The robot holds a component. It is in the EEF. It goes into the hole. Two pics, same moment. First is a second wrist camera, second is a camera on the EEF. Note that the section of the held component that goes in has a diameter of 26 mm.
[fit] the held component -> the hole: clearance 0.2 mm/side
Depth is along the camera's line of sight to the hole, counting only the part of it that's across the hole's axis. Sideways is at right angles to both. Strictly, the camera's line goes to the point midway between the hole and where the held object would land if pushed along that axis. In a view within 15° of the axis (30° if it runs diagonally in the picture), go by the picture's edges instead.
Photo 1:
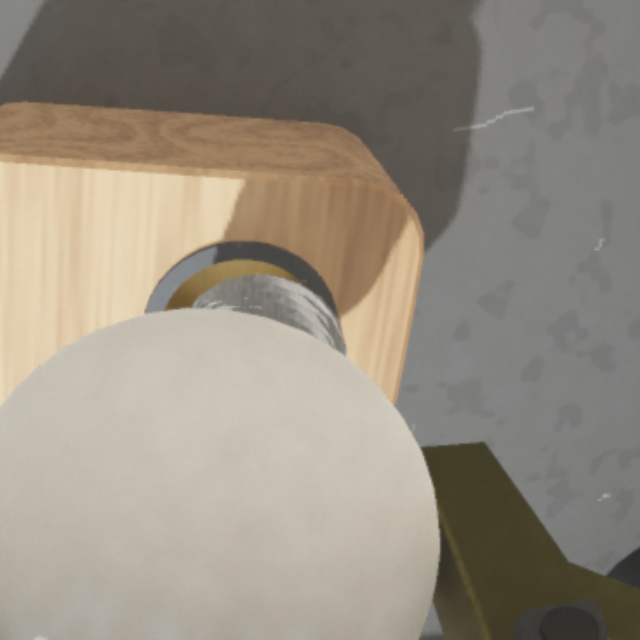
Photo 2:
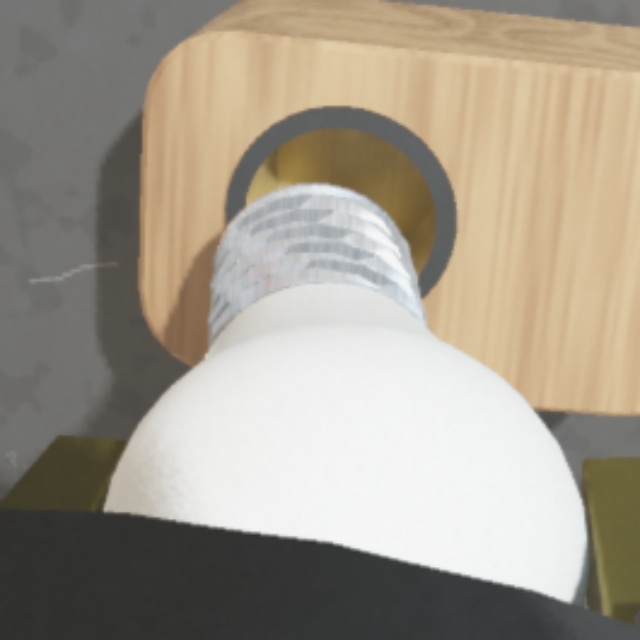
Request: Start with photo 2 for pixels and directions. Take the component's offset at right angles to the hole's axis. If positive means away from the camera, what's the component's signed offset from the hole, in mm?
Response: +3.2 mm

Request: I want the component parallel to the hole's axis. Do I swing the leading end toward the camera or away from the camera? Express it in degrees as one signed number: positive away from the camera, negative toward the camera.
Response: 4
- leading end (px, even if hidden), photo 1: (261, 353)
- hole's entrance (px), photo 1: (240, 334)
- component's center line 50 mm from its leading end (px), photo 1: (204, 521)
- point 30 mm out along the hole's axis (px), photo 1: (252, 436)
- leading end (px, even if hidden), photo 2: (311, 267)
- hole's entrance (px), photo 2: (339, 221)
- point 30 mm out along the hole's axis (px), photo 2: (308, 306)
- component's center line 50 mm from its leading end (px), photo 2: (340, 528)
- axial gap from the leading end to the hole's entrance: 11.4 mm
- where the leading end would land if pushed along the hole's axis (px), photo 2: (322, 238)
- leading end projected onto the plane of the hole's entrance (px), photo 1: (256, 320)
